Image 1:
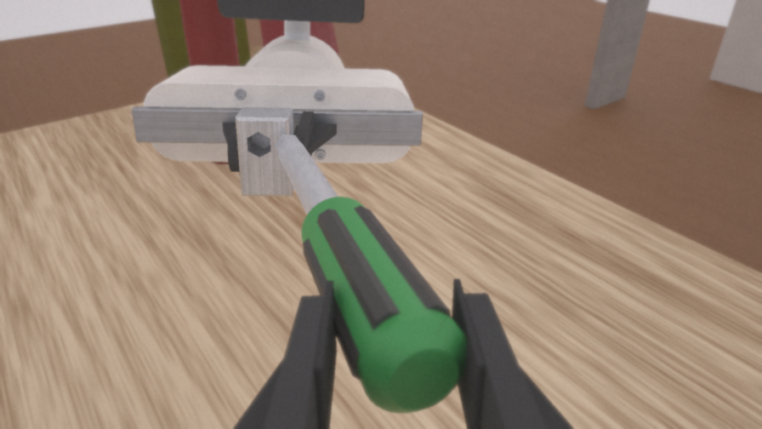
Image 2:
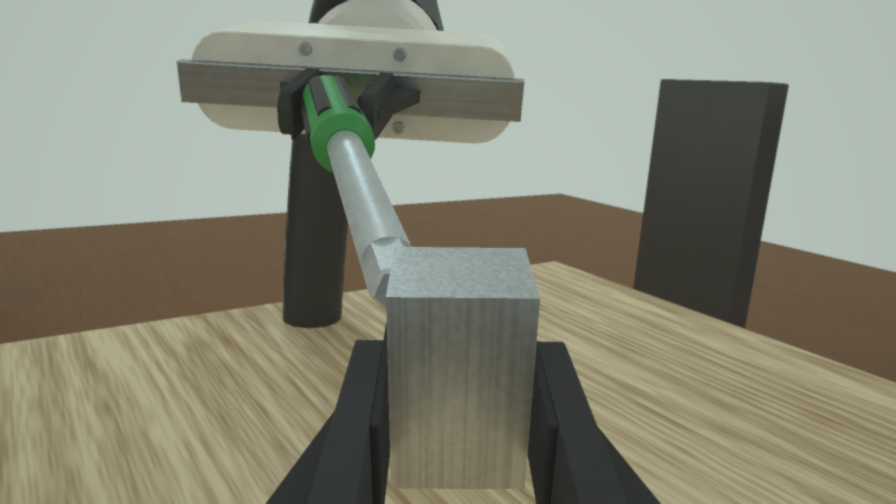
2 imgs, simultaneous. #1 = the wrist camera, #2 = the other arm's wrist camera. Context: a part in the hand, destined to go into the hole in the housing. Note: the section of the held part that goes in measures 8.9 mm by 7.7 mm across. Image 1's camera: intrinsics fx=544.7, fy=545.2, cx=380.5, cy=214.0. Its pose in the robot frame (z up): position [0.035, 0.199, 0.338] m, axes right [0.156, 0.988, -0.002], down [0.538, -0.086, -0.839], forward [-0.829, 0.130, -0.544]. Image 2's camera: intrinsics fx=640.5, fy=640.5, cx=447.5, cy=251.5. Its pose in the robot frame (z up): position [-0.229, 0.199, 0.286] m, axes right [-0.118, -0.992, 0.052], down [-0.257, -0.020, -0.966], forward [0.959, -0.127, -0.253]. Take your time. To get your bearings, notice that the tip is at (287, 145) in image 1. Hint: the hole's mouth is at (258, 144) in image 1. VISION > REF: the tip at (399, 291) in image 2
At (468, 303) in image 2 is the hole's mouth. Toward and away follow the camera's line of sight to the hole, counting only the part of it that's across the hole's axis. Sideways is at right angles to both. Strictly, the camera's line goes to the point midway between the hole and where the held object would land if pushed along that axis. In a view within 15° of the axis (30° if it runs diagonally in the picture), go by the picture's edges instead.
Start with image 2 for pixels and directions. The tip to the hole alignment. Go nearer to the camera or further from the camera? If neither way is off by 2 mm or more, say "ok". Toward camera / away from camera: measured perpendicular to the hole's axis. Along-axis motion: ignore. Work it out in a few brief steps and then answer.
Image 2: tip at (399, 291), hole at (468, 303)
Image 1: tip at (287, 145), hole at (258, 144)
Let g be the gap along the axis, d the offset away from image 2's camera, and s the offset to the right in image 2
s ≈ -10.2 mm
In image 2 it looks 2.7 mm out along the axis: 0.48 g - 0.87 d - 0.1 s = 2.7
In image 1 it looks -4.4 mm out along the axis: 0.33 g + 0.82 d + 0.47 s = -4.4
Solving: g = 2.5 mm, d = -0.5 mm
=> ok

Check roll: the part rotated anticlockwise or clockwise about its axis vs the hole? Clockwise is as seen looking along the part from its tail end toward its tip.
Anticlockwise

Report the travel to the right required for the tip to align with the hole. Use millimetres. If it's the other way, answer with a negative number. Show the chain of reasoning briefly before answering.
Tip at (399, 291), hole at (468, 303)
Gap along the axis ≈ 2.6 mm
Pushed straight in, it lands at (398, 299)
Its miss has a component of 69.9 px to the left
Scale that way ≈ 6.87 px/mm
Offset = 69.9 / 6.87 = 10.2 mm
=> 10.2
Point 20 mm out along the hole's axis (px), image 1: (249, 163)
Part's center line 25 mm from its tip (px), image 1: (299, 165)
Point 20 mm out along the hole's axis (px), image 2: (464, 249)
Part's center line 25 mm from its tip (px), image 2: (374, 225)
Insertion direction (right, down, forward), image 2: [0.01, 0.40, -0.92]
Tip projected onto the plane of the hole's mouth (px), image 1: (288, 143)

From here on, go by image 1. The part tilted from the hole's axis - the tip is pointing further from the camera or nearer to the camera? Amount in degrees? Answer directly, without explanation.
Further, 8 degrees

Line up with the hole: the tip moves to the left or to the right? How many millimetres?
Left, 8.9 mm

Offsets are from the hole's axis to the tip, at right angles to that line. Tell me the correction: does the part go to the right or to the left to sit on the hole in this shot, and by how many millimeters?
To the left, 8.9 millimeters
